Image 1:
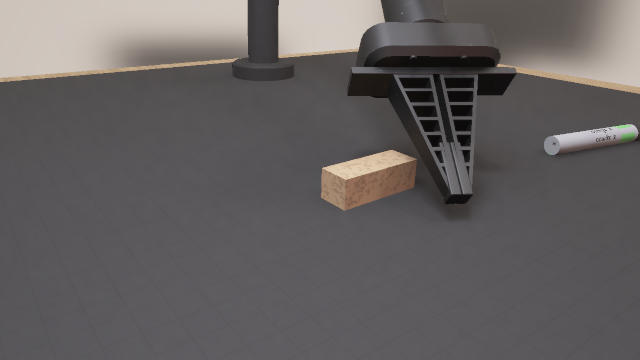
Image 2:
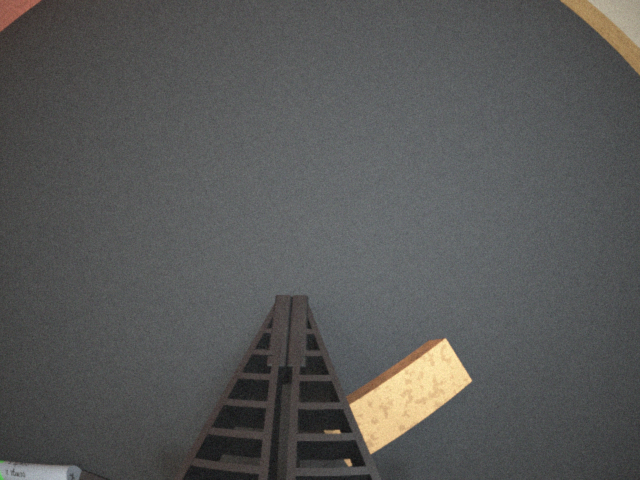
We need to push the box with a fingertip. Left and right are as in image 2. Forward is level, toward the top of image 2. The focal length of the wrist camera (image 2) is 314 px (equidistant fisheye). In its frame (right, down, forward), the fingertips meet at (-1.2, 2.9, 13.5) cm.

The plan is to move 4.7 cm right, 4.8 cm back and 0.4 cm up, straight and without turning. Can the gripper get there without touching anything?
No.

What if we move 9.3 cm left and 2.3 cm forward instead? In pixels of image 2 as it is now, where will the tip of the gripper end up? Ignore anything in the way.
(119, 252)

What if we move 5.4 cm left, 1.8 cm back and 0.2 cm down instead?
(177, 339)
